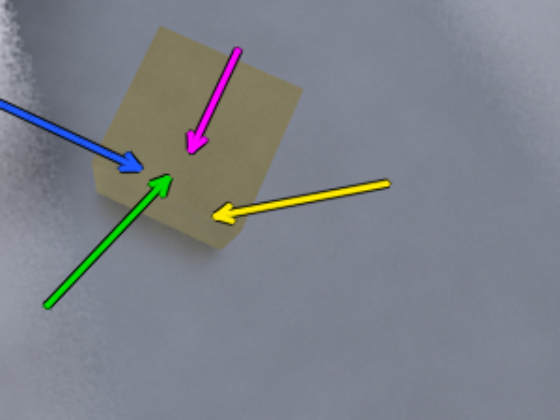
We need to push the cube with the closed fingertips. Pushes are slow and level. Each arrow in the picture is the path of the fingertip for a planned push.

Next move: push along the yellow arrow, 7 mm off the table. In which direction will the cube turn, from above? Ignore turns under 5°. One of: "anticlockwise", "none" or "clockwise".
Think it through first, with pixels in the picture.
The push goes from (387, 183) to (216, 216).
In the picture, it goes mostly left.
The center of mass is at (192, 144). Projected to the push's height, it's at (187, 156).
The push's line passes below the center of mass.
Pushing left, below the center of mass, turns it clockwise.
Answer: clockwise
